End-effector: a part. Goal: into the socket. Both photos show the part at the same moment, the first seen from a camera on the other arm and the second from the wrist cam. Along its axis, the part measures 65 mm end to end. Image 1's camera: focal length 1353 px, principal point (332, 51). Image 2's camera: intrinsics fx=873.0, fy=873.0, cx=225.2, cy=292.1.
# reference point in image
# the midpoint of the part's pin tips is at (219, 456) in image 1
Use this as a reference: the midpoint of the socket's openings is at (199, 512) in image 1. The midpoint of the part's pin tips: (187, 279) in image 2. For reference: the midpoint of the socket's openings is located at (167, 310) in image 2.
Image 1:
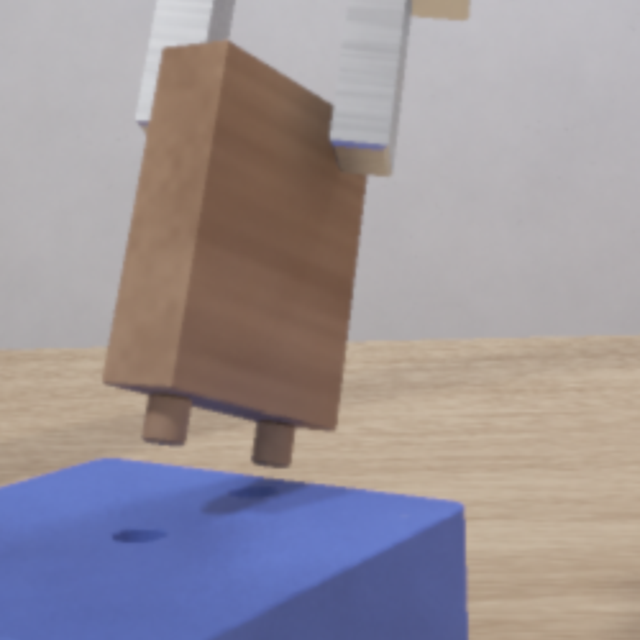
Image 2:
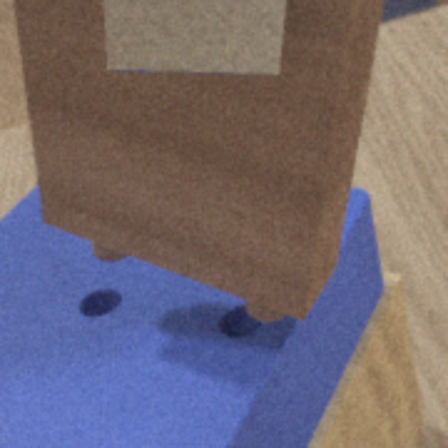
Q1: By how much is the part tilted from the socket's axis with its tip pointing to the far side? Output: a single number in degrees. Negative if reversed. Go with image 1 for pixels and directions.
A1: -15
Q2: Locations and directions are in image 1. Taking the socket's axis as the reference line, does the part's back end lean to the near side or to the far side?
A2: Far side
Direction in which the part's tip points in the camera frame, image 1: [-0.13, 0.93, -0.34]
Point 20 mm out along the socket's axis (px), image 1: (198, 386)
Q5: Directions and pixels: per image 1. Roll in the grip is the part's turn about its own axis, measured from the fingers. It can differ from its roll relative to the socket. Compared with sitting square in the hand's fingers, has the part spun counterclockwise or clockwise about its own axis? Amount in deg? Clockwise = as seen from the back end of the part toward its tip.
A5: 27 degrees clockwise
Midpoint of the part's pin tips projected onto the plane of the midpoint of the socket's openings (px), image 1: (220, 503)
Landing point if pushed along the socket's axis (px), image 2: (198, 312)
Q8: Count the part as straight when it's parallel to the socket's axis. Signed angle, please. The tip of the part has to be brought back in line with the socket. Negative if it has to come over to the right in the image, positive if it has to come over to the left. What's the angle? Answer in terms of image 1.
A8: -10°
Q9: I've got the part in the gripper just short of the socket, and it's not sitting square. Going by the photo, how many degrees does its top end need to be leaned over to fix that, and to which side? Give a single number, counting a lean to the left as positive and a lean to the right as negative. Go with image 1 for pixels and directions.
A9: 10°
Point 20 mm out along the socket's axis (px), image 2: (135, 221)
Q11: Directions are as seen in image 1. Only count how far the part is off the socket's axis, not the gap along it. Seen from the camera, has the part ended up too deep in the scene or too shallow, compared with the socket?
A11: Too deep
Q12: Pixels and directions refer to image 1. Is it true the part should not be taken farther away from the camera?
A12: Yes
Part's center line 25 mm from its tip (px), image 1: (241, 306)
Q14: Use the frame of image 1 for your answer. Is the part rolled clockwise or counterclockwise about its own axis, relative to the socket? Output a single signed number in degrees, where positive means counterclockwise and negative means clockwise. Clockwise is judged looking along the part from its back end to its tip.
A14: -1
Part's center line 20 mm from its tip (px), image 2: (188, 187)
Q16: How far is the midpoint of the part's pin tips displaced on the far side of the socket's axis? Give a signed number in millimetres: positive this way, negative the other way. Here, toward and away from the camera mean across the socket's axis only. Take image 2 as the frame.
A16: -3.6
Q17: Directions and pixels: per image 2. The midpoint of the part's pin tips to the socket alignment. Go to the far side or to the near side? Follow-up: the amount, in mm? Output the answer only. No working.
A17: 3.6 mm to the far side
